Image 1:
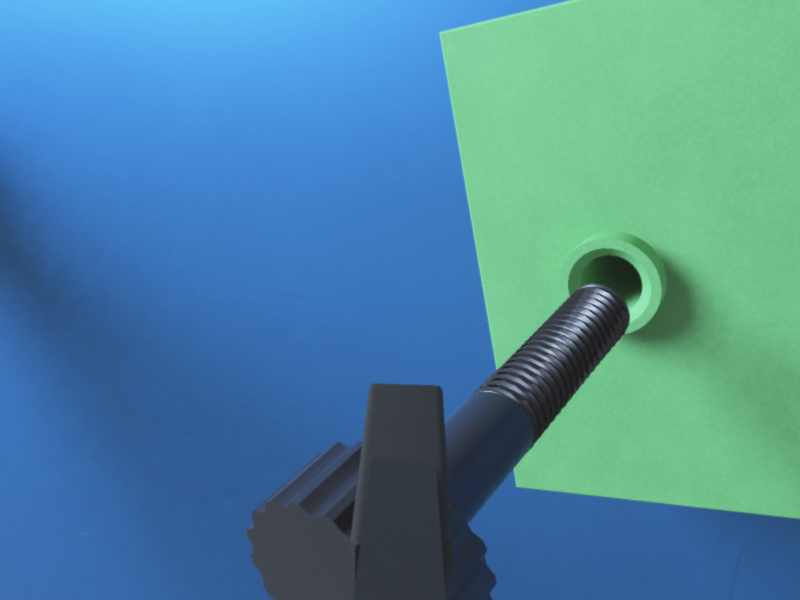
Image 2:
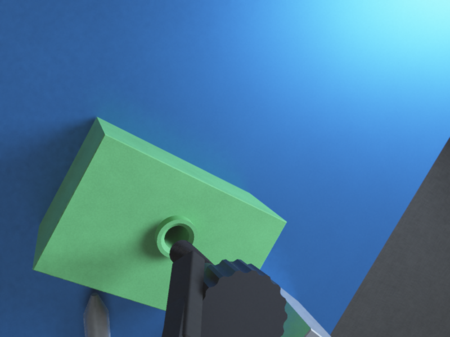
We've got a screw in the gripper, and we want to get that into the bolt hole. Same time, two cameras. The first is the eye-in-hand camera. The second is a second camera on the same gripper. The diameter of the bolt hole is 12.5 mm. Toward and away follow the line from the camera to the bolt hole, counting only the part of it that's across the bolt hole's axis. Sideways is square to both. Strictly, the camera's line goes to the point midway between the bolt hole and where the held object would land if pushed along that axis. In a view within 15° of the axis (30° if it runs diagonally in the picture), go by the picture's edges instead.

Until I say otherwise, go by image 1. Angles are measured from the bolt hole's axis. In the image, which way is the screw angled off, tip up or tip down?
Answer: Tip up
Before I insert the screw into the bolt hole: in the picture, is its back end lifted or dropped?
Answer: Dropped
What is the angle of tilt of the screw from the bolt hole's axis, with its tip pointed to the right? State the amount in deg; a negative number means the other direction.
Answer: 8
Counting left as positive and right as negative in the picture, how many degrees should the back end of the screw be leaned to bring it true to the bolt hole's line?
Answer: -8°
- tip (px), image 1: (600, 311)
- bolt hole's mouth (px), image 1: (608, 287)
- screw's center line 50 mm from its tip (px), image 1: (456, 471)
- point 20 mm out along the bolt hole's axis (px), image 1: (580, 323)
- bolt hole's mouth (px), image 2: (177, 239)
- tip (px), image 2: (181, 252)
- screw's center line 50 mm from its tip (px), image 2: (214, 289)
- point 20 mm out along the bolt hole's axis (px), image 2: (188, 257)
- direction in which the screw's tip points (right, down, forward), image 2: [-0.33, -0.06, 0.94]
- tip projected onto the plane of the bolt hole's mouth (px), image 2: (175, 241)
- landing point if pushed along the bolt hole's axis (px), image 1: (616, 290)
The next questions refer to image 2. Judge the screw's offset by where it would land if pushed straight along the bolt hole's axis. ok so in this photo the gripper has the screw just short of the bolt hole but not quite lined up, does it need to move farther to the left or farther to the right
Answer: farther to the right
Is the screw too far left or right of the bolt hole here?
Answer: left
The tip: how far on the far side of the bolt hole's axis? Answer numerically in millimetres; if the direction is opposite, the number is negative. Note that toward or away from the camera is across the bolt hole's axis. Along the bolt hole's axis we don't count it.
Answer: 0
